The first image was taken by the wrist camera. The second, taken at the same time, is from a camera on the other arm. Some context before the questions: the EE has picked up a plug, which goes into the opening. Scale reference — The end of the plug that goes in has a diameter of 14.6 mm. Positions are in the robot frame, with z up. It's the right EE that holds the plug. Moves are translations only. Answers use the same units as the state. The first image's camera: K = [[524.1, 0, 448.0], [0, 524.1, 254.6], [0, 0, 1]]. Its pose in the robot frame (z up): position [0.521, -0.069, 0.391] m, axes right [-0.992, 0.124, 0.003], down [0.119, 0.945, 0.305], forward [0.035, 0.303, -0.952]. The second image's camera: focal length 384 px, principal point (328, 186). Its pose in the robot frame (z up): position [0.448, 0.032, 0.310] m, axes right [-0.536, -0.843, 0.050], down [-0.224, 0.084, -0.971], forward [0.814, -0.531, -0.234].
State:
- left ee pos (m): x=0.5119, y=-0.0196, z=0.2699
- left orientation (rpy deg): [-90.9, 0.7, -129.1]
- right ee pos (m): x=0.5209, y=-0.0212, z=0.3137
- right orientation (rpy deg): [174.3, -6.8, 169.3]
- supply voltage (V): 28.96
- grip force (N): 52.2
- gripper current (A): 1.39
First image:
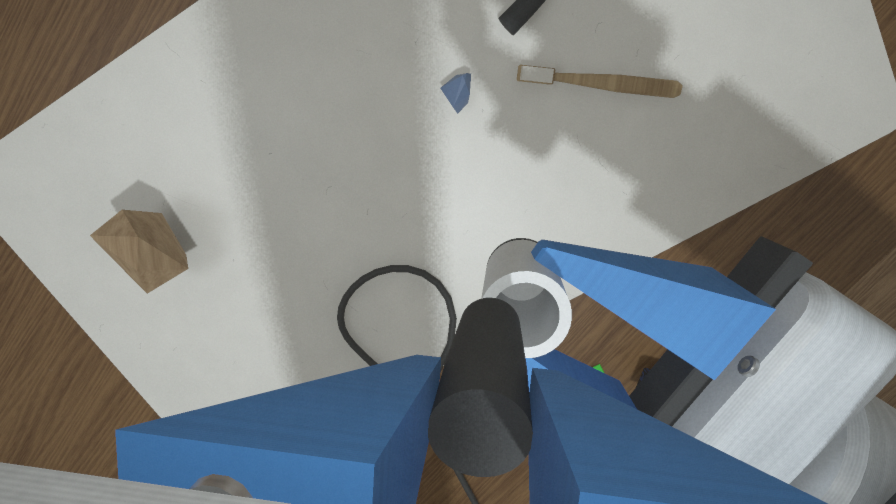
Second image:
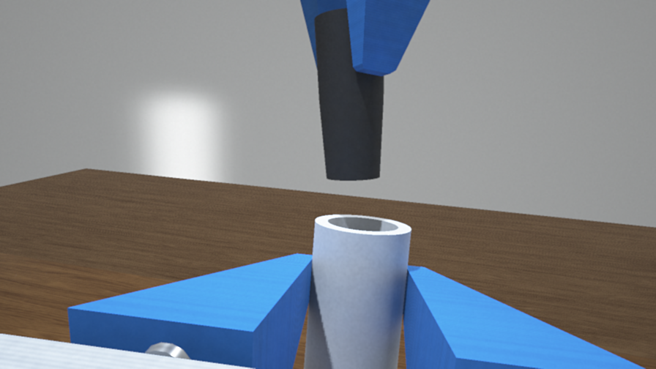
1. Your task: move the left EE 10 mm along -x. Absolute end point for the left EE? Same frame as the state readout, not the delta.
x=0.5019, y=-0.0196, z=0.2699
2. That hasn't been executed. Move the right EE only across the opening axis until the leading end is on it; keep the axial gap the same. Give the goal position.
x=0.5136, y=-0.0194, z=0.3146
